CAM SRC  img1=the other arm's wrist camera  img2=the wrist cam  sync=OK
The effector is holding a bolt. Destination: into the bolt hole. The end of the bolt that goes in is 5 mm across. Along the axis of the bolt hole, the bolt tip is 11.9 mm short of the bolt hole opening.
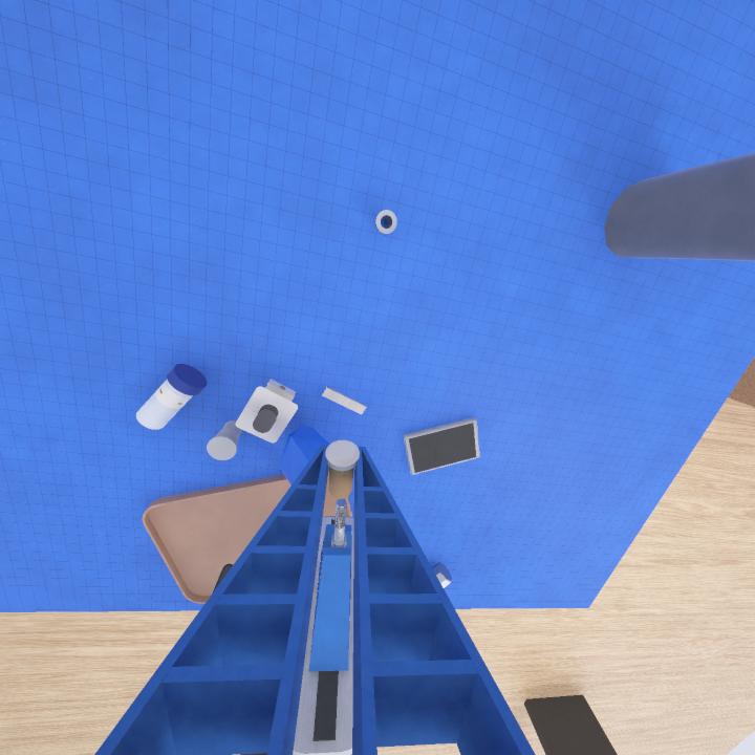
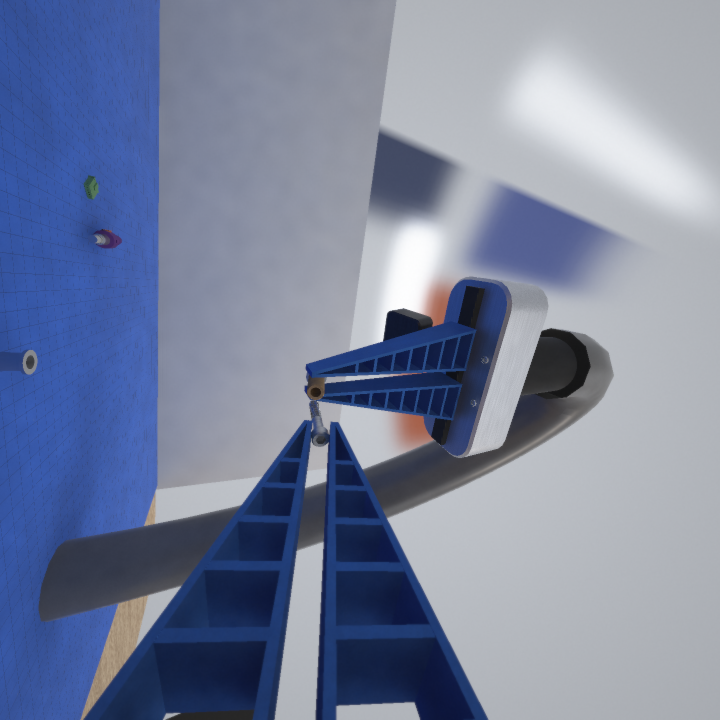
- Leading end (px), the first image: [341, 502]
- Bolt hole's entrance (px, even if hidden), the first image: [340, 488]
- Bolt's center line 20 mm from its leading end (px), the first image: [339, 529]
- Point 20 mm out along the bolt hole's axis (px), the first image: [338, 513]
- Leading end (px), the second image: [313, 403]
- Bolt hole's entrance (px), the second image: [315, 392]
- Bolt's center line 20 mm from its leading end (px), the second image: [317, 425]
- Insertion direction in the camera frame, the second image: [-0.12, -0.34, 0.93]
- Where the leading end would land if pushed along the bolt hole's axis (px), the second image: [314, 393]
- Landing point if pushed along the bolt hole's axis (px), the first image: [342, 487]
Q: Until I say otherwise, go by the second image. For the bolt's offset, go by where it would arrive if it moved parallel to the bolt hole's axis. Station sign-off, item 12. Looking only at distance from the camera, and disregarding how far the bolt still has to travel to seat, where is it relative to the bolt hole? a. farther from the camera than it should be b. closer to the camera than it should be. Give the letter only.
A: a
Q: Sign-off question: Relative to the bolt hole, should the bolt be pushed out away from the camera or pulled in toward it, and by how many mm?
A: In toward the camera, 0.8 mm
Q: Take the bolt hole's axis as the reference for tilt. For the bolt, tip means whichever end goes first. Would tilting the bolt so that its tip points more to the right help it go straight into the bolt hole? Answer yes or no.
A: yes
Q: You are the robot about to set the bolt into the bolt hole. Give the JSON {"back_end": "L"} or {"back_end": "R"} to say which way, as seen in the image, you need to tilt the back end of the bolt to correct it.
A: {"back_end": "L"}
